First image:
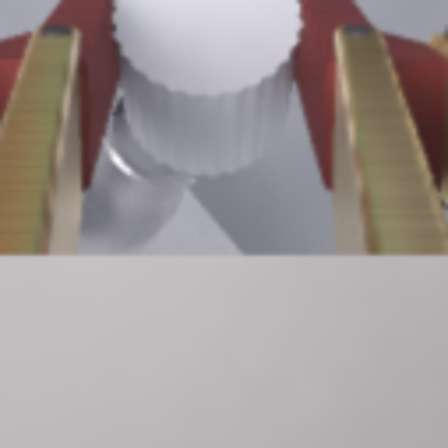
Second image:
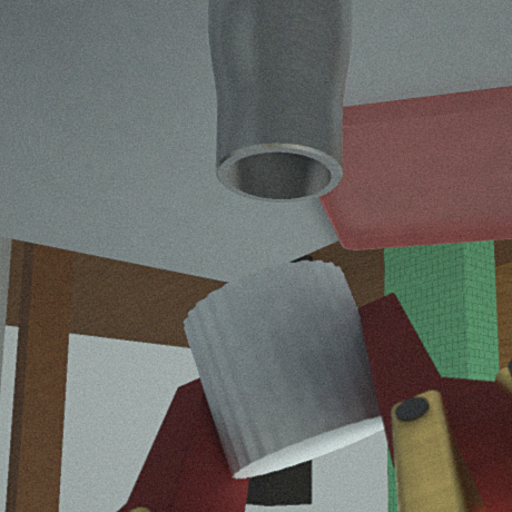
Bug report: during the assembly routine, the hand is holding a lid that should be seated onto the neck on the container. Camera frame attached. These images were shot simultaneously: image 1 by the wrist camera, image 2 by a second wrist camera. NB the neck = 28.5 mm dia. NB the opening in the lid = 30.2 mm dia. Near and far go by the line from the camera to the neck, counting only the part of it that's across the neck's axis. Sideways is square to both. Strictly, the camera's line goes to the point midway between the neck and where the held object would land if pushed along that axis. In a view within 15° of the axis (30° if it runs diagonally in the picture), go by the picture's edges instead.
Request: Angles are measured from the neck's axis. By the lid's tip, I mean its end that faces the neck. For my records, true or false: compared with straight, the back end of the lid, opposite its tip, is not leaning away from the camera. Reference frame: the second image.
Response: True

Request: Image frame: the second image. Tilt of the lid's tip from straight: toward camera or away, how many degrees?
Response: Away, 7°

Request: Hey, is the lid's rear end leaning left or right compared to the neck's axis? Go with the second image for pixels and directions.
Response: right

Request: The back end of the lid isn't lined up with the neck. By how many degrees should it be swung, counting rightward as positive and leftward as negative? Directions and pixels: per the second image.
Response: -20°

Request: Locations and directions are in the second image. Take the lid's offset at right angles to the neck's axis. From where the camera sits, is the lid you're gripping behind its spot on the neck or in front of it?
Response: In front

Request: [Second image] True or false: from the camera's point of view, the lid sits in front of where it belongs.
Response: True

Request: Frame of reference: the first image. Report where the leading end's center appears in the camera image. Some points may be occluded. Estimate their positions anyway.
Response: (207, 98)

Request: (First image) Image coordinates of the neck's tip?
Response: (159, 127)

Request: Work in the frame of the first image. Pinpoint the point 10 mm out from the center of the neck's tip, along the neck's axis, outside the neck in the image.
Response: (173, 108)

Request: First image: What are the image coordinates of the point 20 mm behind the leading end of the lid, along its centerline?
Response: (207, 46)

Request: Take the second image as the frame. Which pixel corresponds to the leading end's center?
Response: (264, 303)

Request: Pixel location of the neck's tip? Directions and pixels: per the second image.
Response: (279, 177)

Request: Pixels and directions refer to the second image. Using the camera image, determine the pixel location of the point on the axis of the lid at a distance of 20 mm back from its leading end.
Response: (297, 393)

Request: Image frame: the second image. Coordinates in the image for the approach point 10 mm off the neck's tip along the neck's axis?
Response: (278, 220)

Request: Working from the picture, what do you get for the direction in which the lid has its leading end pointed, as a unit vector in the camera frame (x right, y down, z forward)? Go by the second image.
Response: [-0.34, -0.91, 0.23]

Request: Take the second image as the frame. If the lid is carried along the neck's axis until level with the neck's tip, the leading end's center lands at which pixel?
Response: (266, 160)

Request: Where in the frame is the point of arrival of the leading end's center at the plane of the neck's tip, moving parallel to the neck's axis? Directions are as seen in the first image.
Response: (158, 161)
